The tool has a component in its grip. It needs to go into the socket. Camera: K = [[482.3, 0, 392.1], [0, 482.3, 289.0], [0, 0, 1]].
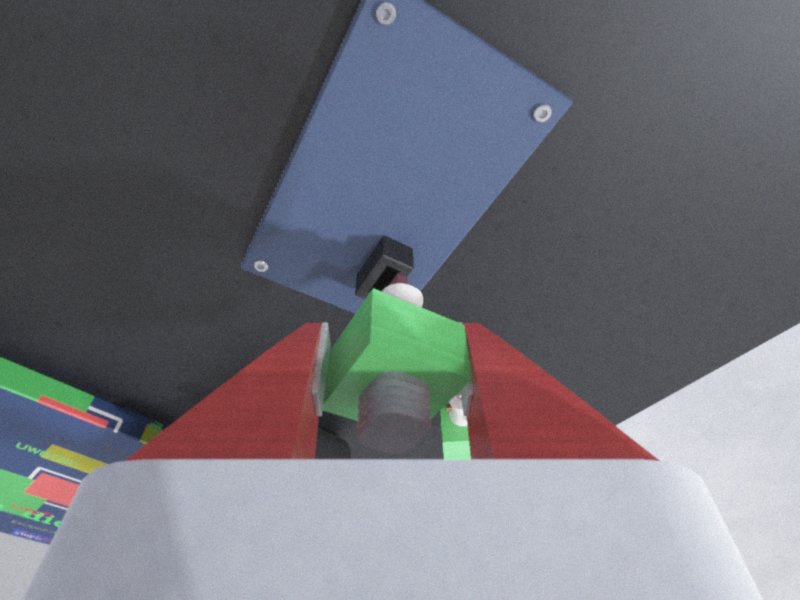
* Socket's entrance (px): [383, 282]
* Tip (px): [393, 287]
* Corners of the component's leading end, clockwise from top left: [397, 273], [406, 277], [389, 301], [380, 297]
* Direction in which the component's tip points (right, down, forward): [0.00, -0.66, 0.75]
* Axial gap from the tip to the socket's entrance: 6.8 mm
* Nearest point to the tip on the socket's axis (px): [383, 298]
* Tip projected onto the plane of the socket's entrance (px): [393, 272]
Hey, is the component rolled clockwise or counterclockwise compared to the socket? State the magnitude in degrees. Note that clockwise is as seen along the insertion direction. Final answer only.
1 degree counterclockwise
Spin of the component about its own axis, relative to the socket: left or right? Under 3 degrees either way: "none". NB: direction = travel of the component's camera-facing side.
none
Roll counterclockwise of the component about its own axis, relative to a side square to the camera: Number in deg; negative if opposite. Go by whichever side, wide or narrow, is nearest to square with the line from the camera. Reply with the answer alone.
-29
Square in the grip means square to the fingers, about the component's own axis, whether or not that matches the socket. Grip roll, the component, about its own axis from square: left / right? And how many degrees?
28 degrees right
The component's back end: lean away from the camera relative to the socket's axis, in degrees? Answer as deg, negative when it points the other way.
0
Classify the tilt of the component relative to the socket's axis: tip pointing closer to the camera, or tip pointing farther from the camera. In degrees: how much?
0 degrees
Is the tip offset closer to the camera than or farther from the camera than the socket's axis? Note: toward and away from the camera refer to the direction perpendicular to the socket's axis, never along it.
Closer
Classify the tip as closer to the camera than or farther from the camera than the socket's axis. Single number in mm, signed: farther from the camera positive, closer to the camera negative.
-4.1
